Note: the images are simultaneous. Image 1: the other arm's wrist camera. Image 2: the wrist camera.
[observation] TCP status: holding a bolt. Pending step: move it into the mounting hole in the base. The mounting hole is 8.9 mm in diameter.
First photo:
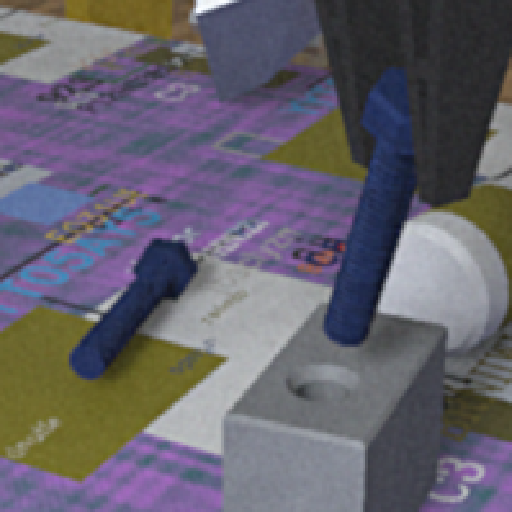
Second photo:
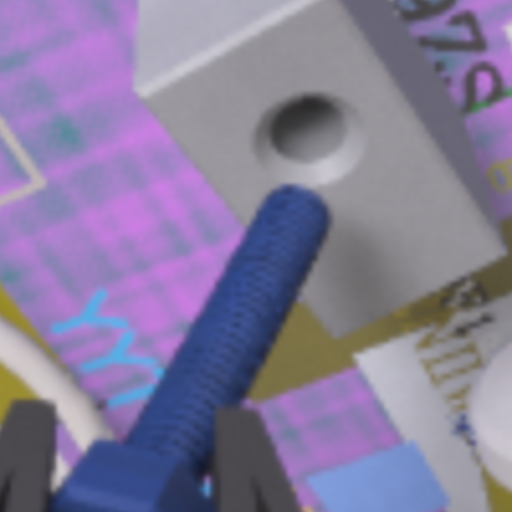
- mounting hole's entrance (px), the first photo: (323, 382)
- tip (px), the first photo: (345, 330)
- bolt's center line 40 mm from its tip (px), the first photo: (402, 146)
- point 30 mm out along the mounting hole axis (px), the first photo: (328, 218)
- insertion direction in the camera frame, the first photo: [-0.03, 0.89, 0.45]
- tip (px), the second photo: (297, 213)
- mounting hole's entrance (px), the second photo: (310, 140)
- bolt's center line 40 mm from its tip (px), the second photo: (159, 470)
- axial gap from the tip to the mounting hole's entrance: 0.0100 m
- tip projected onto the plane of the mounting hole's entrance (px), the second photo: (290, 159)
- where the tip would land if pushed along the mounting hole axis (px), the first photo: (343, 383)
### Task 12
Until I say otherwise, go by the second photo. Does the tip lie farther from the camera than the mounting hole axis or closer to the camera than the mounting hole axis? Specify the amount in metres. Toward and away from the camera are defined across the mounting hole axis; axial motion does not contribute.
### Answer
farther, 0.0023 m
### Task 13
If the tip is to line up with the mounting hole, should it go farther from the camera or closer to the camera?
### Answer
closer
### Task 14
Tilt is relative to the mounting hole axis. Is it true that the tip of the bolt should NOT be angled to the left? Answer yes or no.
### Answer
no
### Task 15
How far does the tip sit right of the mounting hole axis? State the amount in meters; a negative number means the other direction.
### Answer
-0.0024
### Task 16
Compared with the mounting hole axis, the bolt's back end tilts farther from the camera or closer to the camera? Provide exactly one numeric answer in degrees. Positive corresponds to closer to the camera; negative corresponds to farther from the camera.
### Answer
6
